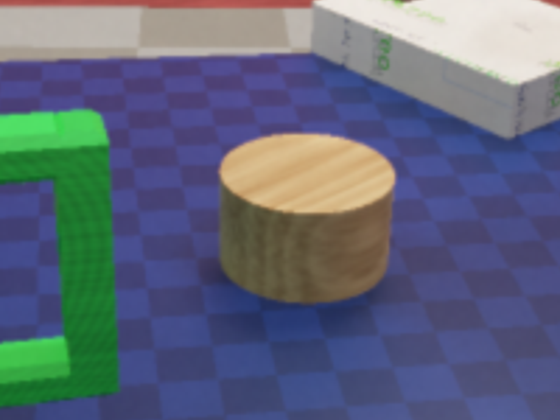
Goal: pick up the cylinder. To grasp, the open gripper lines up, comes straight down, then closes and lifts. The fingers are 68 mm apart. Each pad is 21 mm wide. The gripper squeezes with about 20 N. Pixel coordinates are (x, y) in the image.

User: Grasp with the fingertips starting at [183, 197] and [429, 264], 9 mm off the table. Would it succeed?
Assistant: Yes.
